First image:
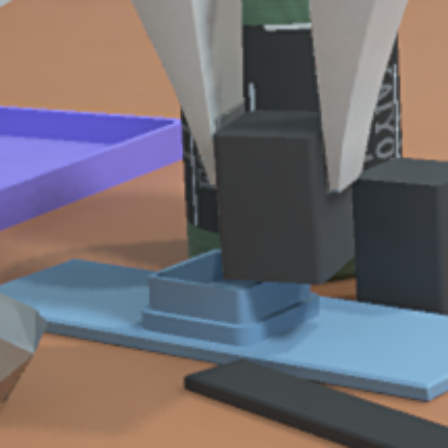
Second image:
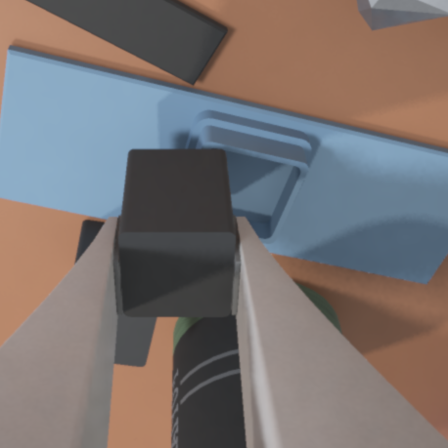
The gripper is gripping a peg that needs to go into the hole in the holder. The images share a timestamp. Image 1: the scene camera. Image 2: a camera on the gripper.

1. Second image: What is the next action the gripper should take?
Tilt the peg's tail end 2° farther from the camera, pivoting on its leading end. Turn it 15° clockwise, as seen from its tail end. Shift the peg 16.4 mm right and 5.1 mm farther from the camera. Then push it straight in.
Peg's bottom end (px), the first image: (289, 266)
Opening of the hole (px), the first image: (228, 269)
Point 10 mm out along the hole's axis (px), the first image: (226, 227)
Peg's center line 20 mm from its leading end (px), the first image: (283, 181)
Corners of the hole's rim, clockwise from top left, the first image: (153, 275), (217, 250), (303, 263), (240, 289)
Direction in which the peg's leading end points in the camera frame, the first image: [0.08, 0.98, 0.19]
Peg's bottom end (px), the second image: (177, 189)
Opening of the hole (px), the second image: (241, 195)
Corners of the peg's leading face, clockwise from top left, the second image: (127, 148), (226, 148), (222, 227), (131, 227)
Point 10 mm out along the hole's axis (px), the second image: (243, 219)
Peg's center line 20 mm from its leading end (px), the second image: (177, 238)
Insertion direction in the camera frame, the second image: [0.01, -0.63, 0.78]
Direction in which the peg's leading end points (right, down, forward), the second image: [0.00, -0.60, 0.80]
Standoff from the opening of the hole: 2.8 mm
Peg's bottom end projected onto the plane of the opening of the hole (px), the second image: (177, 183)
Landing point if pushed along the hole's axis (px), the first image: (290, 278)
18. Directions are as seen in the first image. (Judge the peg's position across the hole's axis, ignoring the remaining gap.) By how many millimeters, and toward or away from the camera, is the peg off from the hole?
9.9 mm toward the camera.
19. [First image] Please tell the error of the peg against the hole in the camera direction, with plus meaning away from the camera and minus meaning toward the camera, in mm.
-9.9 mm
